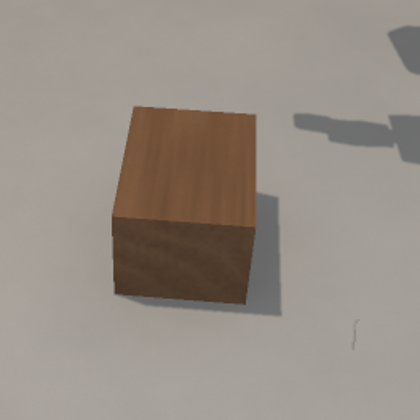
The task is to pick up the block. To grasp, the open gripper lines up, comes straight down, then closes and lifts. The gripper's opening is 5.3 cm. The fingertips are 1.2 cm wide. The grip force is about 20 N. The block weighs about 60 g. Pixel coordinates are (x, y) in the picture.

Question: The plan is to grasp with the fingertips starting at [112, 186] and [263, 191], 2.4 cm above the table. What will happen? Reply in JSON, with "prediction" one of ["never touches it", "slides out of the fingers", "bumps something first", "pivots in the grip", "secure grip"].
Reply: {"prediction": "secure grip"}
